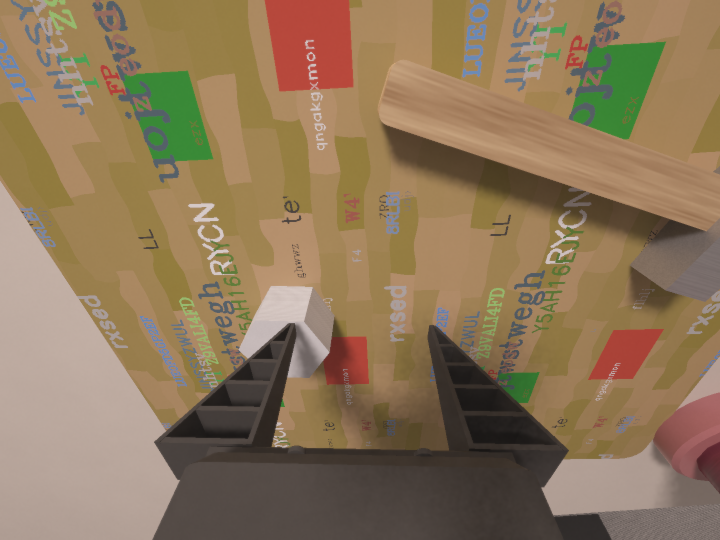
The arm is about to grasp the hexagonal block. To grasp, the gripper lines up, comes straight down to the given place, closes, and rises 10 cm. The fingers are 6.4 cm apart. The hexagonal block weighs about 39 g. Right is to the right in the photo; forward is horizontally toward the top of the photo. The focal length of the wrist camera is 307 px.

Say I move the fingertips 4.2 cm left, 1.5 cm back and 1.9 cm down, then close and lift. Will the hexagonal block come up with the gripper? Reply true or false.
true
